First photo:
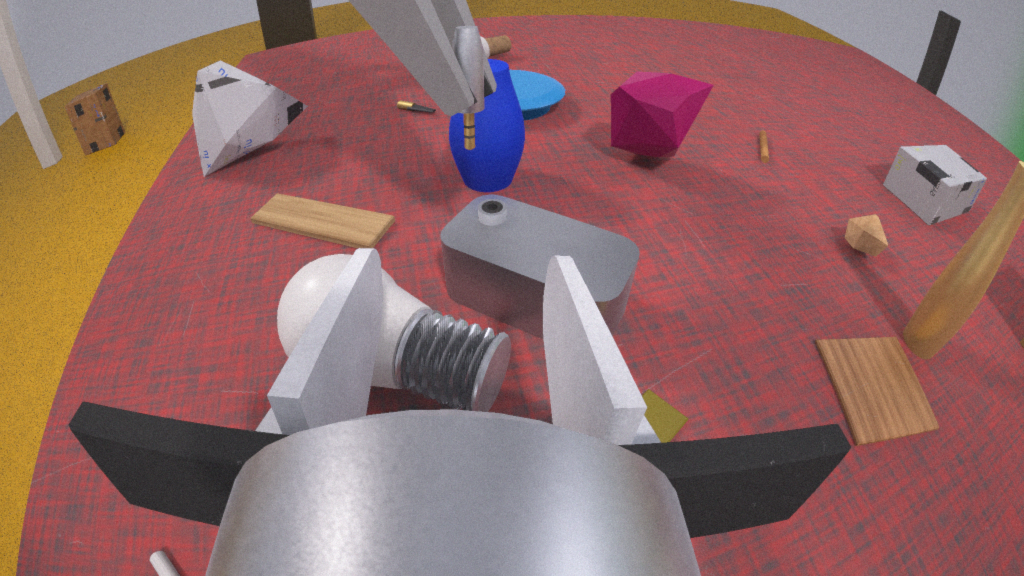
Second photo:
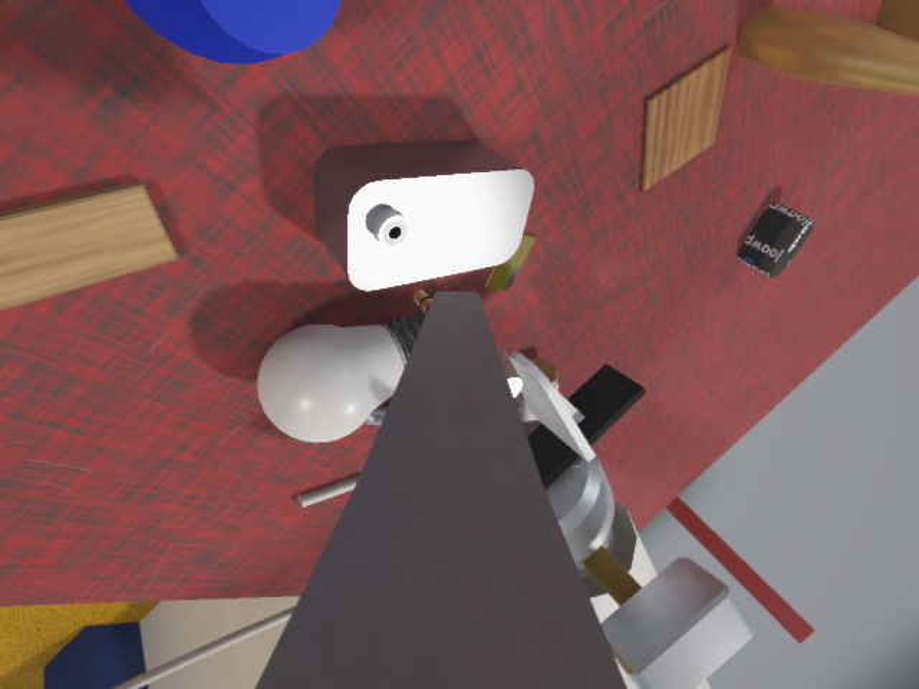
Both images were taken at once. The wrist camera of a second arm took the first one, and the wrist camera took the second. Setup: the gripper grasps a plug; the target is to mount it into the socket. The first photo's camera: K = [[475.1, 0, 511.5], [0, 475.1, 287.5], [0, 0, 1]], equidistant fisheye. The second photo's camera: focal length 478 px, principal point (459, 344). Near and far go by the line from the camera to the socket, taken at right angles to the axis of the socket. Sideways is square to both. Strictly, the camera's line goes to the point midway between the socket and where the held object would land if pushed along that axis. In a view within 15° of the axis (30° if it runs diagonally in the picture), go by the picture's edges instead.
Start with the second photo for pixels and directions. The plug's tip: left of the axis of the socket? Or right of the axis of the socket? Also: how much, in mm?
Left, 7.0 mm
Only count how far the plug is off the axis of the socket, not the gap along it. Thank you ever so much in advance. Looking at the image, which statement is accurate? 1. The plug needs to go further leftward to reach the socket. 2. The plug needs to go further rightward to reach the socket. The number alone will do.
2
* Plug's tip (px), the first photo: (470, 148)
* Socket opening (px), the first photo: (492, 206)
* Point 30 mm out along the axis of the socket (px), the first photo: (490, 132)
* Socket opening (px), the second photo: (395, 232)
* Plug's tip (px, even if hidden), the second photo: (418, 294)
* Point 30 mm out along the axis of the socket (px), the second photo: (449, 287)
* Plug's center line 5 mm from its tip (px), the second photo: (427, 304)
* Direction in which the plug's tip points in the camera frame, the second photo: [-0.51, -0.54, 0.67]
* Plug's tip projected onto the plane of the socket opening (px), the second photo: (376, 248)
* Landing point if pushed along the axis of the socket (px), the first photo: (472, 208)
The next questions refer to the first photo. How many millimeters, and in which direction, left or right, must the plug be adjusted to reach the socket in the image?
7.0 mm, right
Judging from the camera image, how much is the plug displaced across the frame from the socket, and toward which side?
7.0 mm toward the left
